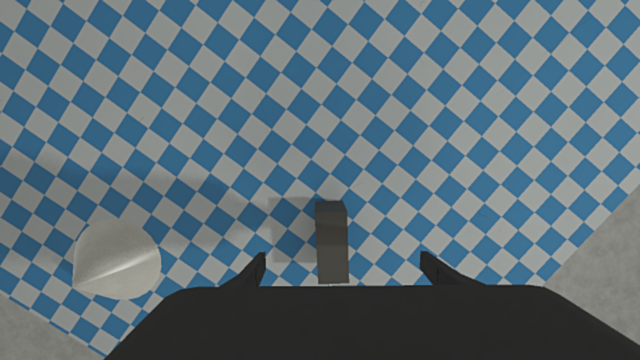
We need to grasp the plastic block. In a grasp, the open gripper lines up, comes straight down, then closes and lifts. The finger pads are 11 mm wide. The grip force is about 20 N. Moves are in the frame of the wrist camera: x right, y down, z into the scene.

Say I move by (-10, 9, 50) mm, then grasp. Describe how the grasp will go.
It's held firmly, and lifts cleanly.

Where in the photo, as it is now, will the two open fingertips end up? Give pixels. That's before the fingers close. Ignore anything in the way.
(266, 252) and (381, 251)

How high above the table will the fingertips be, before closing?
14 mm
